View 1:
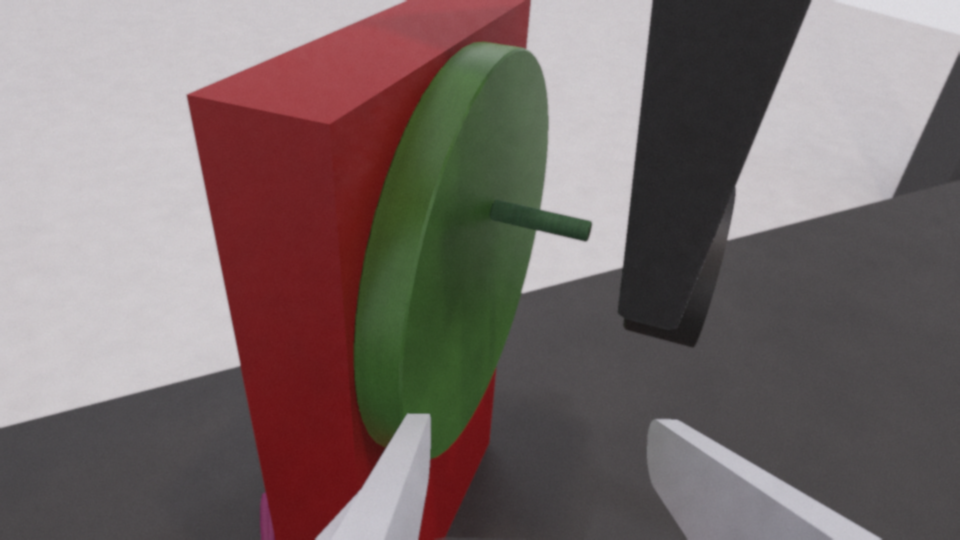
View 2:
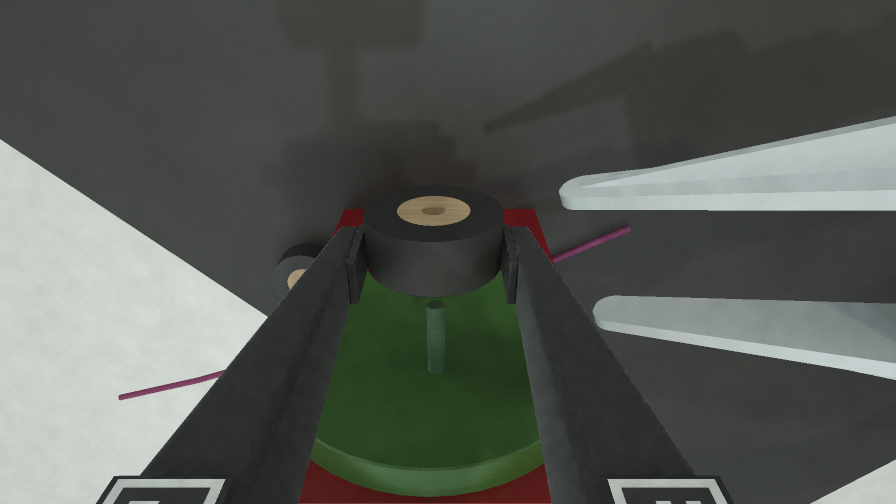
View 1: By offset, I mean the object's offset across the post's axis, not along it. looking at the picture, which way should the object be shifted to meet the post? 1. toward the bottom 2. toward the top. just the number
2
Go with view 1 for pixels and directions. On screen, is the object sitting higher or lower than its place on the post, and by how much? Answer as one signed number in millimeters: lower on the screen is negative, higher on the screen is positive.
-2.0 mm
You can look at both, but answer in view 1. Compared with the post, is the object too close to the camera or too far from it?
Too far
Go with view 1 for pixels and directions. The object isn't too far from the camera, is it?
Yes, it is.
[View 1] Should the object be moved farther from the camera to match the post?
No
